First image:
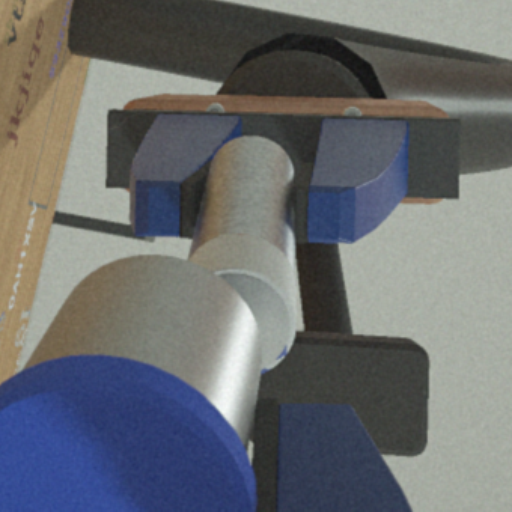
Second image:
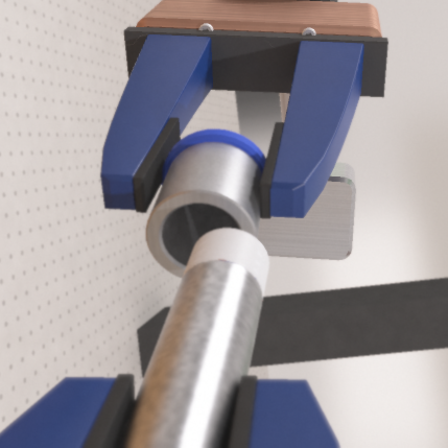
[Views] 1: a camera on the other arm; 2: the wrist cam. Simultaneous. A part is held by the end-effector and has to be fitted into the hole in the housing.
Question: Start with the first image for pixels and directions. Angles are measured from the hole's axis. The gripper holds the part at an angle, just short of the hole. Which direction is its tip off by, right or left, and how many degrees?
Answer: Right, 3 degrees

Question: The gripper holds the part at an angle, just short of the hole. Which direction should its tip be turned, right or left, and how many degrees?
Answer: Left, 3 degrees

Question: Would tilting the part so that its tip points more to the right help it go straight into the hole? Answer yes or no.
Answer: no

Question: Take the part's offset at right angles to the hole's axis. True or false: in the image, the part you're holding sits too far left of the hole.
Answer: False

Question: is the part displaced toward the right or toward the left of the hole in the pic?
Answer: toward the right
